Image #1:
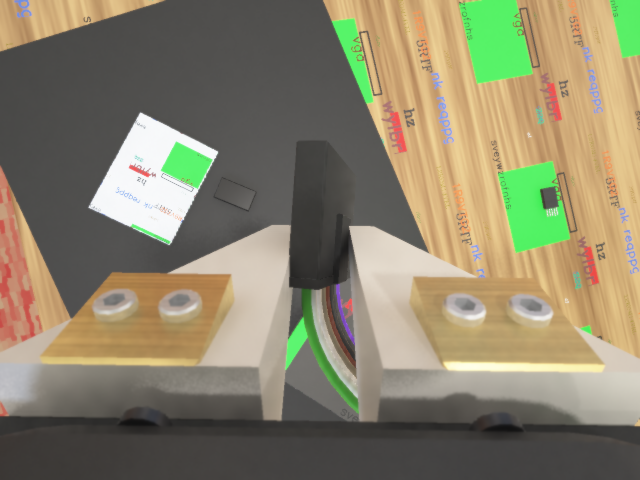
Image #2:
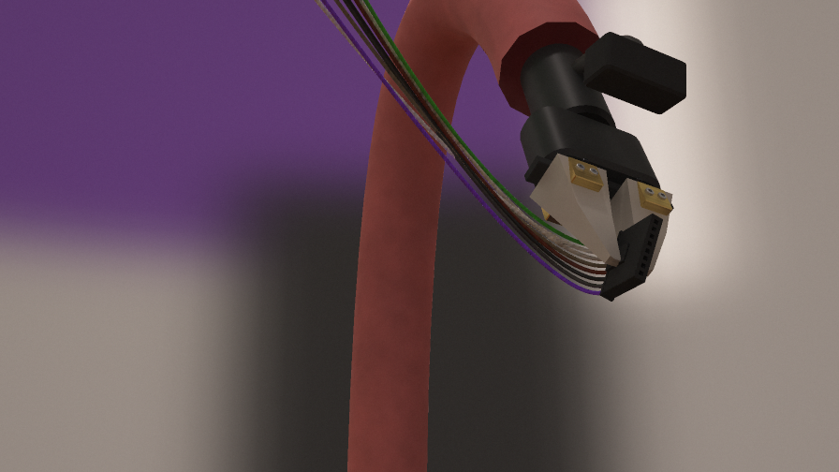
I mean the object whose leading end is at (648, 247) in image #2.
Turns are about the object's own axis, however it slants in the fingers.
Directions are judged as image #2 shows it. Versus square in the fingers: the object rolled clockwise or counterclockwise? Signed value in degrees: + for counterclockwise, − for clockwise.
-13.9
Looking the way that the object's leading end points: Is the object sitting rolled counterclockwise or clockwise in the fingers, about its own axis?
Counterclockwise
